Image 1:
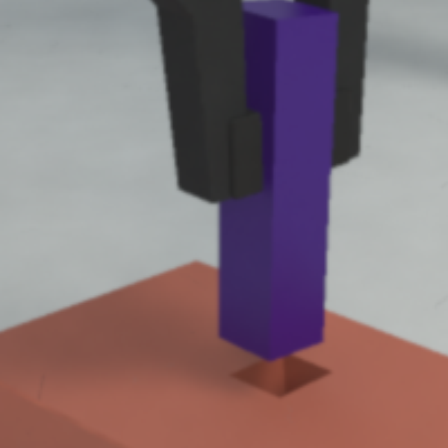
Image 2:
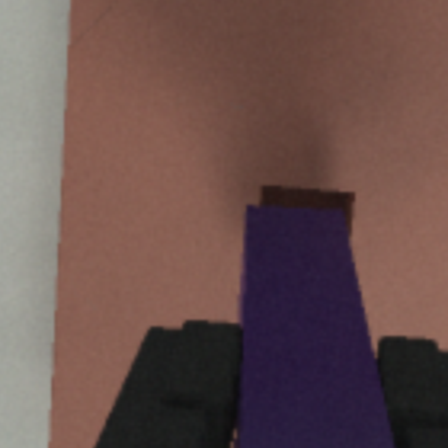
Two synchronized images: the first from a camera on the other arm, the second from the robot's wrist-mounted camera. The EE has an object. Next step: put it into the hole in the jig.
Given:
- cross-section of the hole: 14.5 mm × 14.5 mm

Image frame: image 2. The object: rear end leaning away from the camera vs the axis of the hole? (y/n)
Yes
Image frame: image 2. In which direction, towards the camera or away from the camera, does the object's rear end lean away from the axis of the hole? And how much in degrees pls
Away, 3 degrees
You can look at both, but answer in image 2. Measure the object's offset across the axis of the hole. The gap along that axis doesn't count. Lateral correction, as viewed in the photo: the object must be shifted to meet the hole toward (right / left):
Right
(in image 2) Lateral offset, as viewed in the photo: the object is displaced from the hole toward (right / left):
Left
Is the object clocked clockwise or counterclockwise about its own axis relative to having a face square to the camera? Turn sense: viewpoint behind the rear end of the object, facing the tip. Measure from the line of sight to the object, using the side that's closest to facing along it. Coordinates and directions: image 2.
Clockwise
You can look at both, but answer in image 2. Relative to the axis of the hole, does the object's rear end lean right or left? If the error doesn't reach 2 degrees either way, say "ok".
Right
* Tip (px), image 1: (271, 339)
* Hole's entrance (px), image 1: (281, 373)
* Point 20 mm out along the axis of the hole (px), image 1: (274, 279)
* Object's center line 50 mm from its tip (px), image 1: (277, 77)
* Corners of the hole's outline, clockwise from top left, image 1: (228, 375), (282, 350), (333, 371), (279, 398)
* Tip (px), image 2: (290, 253)
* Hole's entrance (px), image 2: (304, 233)
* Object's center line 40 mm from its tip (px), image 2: (304, 425)
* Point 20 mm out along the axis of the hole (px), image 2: (301, 291)
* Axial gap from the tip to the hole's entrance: 8.0 mm
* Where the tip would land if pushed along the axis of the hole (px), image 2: (292, 232)
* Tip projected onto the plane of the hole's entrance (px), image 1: (274, 376)
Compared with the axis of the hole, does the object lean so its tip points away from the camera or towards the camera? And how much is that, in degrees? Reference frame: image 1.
Towards, 1 degree
